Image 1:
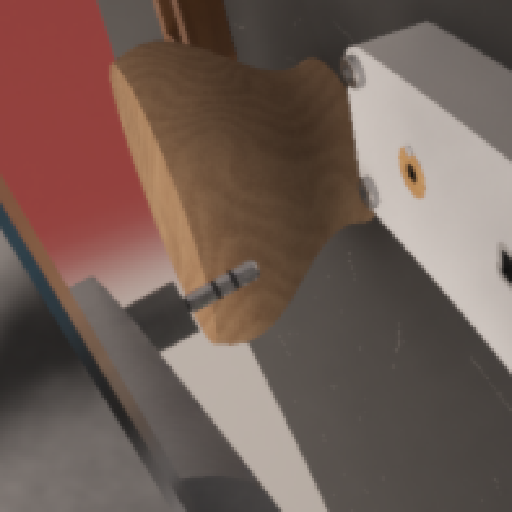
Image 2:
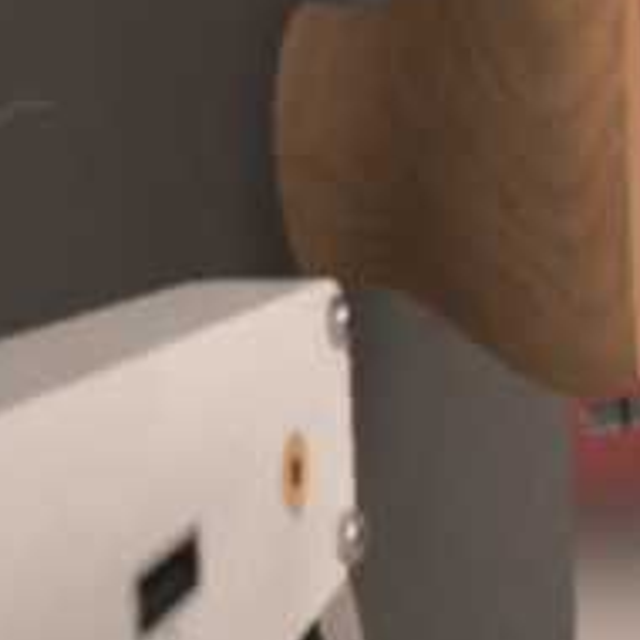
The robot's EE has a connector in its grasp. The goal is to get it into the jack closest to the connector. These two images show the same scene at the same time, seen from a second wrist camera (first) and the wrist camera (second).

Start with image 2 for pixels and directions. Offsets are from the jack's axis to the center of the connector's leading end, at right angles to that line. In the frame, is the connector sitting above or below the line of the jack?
Above

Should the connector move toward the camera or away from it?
away

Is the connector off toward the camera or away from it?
toward

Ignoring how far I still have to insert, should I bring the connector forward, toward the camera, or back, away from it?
I should bring it back.

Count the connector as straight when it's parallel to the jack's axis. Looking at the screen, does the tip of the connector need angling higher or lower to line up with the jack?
Higher
